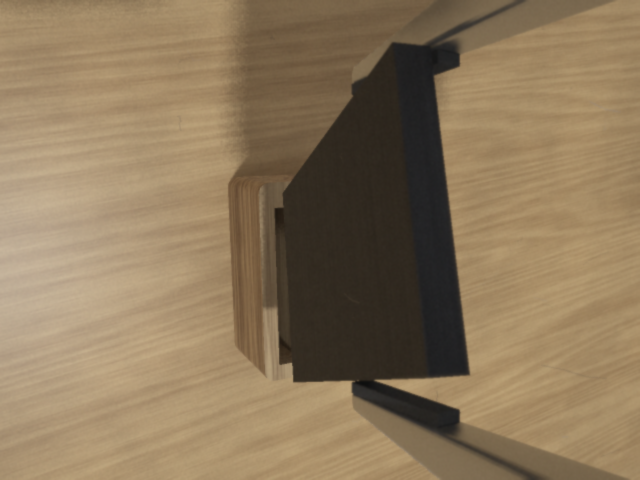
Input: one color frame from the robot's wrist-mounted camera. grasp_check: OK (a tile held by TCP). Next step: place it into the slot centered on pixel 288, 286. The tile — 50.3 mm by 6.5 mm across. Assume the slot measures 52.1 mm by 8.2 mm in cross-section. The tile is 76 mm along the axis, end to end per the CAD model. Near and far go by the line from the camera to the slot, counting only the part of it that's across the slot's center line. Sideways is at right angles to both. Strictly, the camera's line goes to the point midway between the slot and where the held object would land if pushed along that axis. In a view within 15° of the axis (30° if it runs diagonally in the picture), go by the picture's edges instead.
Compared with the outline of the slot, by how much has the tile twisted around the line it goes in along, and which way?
Clockwise, 5.7°.

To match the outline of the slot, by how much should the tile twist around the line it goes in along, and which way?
Anticlockwise, 5.7°.

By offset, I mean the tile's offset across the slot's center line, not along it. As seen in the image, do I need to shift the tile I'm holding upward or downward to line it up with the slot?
downward

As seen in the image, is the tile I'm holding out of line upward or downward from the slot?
upward

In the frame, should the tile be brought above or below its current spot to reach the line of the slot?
Below

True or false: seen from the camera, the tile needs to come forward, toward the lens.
False

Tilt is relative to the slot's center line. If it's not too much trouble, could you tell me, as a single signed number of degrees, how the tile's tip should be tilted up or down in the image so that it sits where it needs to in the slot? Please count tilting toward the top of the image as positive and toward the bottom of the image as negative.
+14.7°

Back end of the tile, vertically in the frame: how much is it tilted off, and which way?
14.7°, up

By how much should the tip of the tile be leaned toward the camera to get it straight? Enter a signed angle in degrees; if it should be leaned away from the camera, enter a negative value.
19.2°
